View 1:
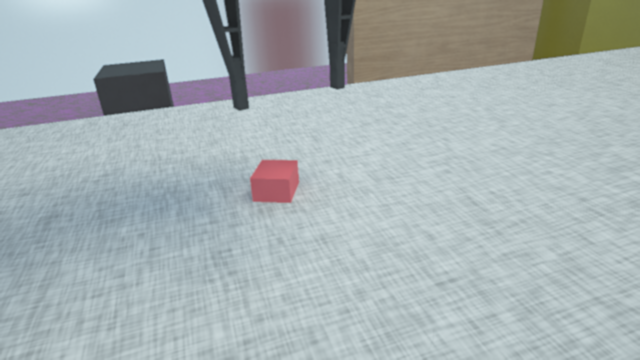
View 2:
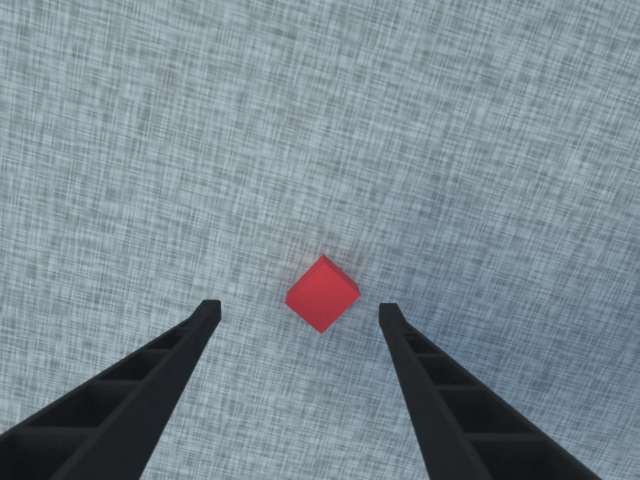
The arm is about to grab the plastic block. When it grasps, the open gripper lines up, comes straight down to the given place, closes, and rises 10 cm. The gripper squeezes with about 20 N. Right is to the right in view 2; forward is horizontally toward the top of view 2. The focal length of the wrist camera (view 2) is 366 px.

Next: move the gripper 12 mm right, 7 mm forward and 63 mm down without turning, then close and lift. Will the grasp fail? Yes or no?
Yes
